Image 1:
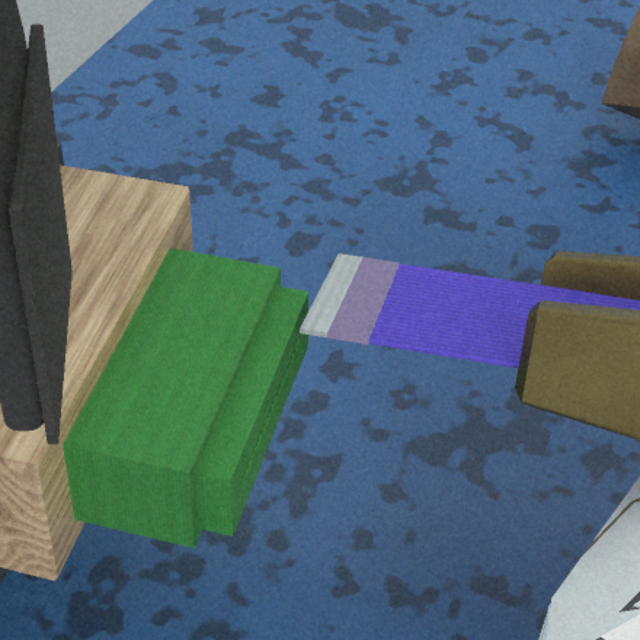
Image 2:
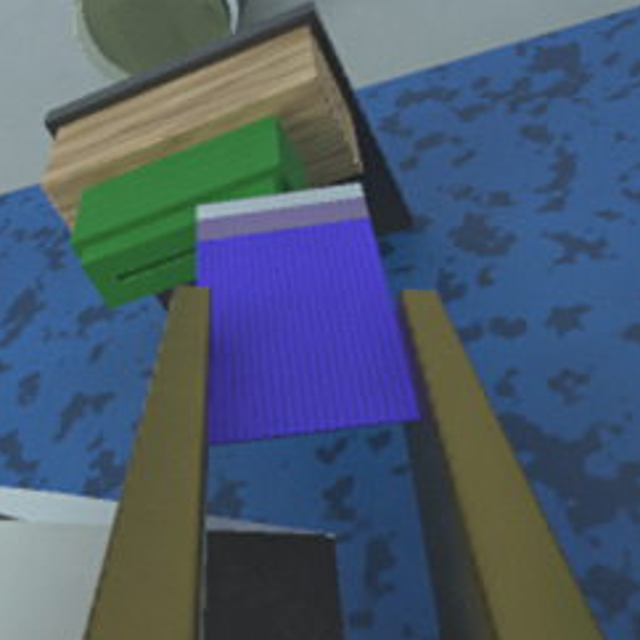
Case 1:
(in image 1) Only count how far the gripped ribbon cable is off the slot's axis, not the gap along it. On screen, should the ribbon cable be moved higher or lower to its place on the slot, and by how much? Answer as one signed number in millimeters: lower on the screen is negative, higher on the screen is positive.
-18 mm
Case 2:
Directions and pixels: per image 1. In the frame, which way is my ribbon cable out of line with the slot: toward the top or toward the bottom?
top
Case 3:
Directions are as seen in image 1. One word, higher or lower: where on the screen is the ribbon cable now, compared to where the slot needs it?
higher
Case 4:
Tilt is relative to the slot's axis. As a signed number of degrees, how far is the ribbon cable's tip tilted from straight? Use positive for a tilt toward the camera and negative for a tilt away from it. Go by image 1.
+2°
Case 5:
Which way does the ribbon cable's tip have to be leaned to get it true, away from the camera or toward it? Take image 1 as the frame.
Away
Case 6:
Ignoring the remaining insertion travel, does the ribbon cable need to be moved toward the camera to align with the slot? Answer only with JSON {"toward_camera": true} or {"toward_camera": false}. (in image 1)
{"toward_camera": true}
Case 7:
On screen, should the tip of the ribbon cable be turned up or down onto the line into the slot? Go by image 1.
up
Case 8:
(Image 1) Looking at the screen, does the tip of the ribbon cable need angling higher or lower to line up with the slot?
Higher
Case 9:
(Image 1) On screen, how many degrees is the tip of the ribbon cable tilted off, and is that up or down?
2°, down
